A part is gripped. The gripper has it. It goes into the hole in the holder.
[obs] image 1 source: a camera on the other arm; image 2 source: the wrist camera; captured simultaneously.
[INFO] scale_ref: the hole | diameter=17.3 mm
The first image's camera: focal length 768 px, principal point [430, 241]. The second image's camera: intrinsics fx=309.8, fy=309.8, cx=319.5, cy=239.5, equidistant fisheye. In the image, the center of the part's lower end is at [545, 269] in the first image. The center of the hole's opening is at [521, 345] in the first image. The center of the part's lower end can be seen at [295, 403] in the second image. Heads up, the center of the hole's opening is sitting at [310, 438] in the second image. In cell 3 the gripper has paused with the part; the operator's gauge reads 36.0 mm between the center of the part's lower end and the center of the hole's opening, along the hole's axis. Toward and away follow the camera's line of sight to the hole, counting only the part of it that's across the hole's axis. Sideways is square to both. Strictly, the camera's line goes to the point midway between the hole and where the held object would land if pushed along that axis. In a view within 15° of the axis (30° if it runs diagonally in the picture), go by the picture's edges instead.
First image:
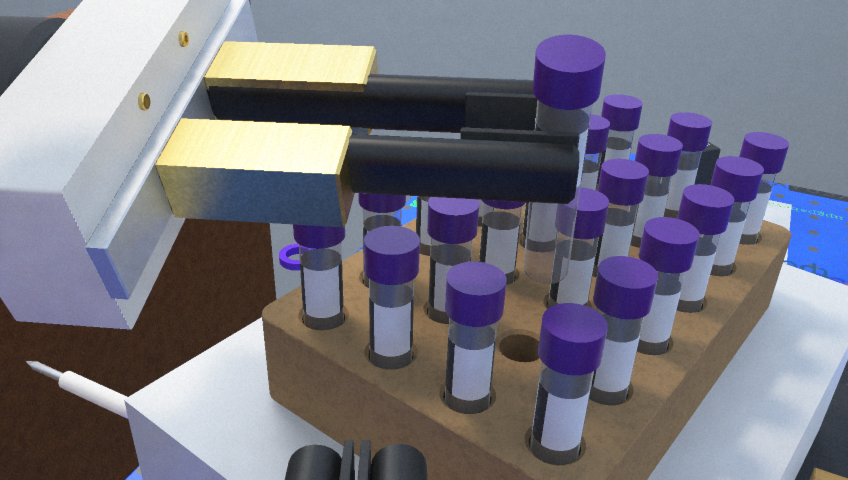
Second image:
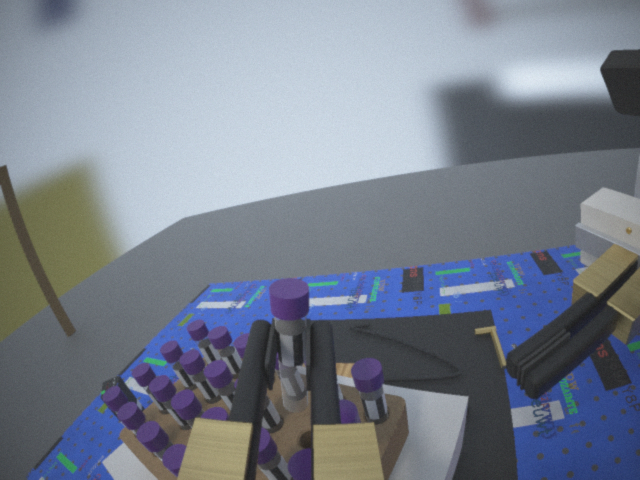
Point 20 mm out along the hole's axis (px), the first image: [526, 303]
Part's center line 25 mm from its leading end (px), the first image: [551, 219]
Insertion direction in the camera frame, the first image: [-0.03, 0.85, 0.52]
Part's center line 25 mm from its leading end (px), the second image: [294, 379]
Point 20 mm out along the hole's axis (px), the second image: [302, 423]
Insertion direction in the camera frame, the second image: [0.25, 0.91, 0.34]
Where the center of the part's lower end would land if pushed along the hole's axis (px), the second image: [310, 432]
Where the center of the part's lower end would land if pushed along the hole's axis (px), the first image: [535, 346]

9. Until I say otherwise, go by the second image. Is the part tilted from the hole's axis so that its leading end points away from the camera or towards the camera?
Away

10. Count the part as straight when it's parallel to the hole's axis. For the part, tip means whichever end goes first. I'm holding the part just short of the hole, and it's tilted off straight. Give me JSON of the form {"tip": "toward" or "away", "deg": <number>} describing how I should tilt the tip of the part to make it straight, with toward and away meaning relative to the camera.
{"tip": "toward", "deg": 7}

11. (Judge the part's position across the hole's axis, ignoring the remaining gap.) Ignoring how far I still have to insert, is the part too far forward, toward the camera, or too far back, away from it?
It's too far back.

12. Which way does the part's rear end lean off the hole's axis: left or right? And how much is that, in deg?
13 deg right

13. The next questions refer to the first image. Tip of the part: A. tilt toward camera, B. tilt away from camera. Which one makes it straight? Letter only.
A

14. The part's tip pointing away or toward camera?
away

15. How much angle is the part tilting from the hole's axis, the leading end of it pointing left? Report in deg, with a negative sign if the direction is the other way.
-1
